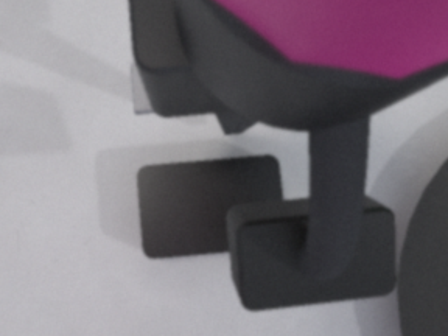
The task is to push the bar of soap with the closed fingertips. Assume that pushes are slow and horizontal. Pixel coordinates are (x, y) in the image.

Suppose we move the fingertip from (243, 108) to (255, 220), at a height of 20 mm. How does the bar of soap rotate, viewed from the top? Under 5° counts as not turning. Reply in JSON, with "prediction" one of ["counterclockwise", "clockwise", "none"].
{"prediction": "clockwise"}
